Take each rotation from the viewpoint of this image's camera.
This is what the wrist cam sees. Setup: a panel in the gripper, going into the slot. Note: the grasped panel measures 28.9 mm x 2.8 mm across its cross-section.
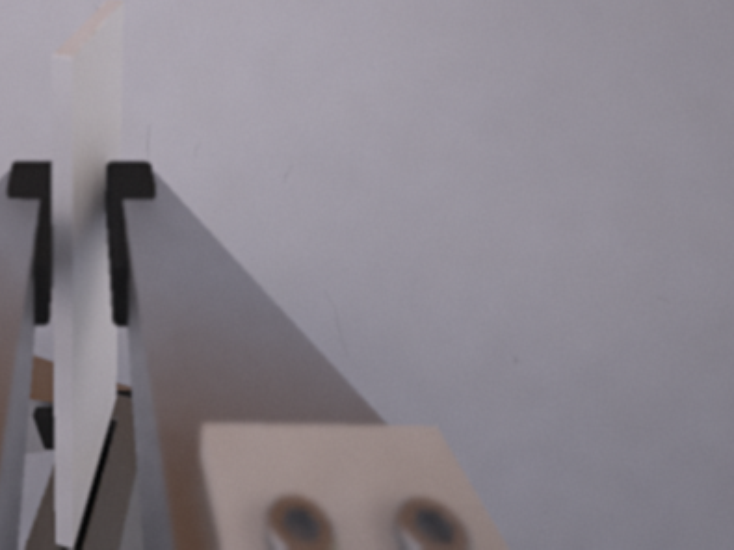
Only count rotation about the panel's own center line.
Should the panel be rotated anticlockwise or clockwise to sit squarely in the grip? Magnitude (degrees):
anticlockwise, 16°
